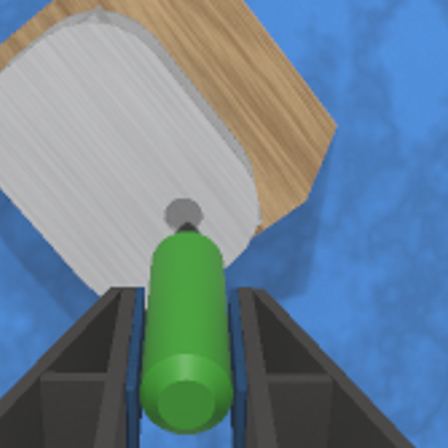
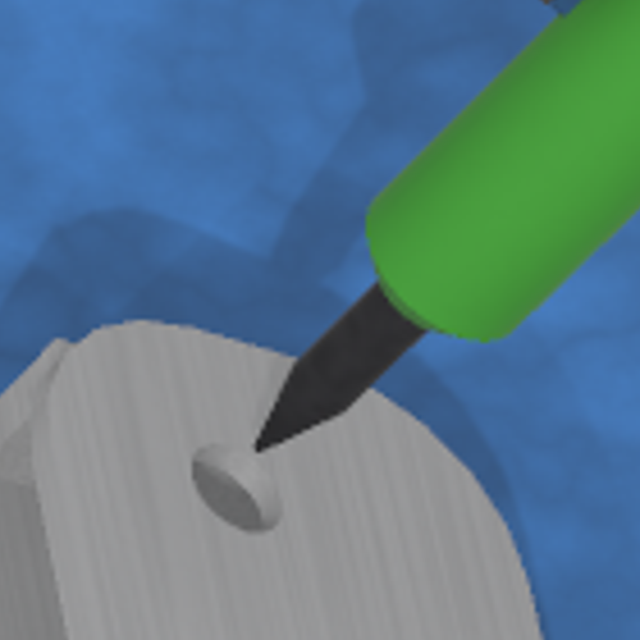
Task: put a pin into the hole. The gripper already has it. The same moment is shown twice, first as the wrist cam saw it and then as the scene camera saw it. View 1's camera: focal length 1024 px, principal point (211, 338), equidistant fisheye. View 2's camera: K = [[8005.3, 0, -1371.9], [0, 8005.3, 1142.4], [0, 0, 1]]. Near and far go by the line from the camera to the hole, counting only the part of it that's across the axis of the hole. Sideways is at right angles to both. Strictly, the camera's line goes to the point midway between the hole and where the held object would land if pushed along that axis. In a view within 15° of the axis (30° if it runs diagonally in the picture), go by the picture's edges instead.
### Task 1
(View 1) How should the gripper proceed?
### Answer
It's lined up and straight, so slide it straight in.
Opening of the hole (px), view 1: (183, 215)
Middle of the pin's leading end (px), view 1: (187, 222)
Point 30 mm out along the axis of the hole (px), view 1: (181, 296)
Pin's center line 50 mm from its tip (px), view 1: (186, 384)
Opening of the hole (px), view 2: (236, 488)
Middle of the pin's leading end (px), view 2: (258, 448)
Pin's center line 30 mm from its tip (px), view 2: (602, 109)
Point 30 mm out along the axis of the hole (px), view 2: (577, 152)
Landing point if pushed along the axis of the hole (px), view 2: (227, 478)
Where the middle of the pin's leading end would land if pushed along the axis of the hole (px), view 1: (187, 216)
